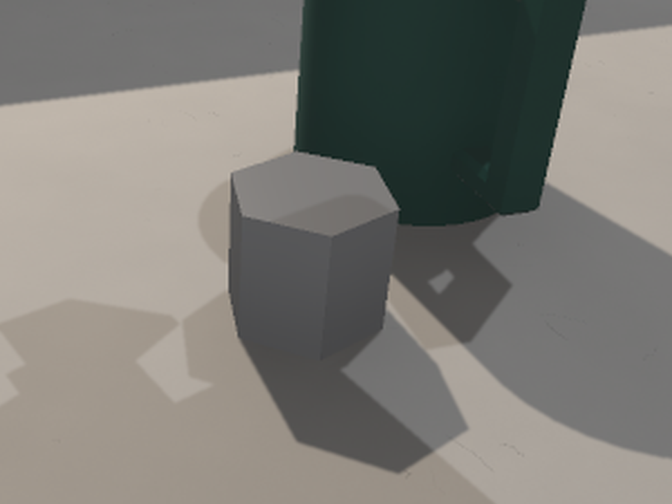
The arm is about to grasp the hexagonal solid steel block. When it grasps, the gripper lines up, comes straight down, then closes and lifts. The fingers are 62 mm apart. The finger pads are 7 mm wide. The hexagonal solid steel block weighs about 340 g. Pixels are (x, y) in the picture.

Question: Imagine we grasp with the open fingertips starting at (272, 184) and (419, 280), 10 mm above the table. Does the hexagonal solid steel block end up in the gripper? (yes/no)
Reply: no
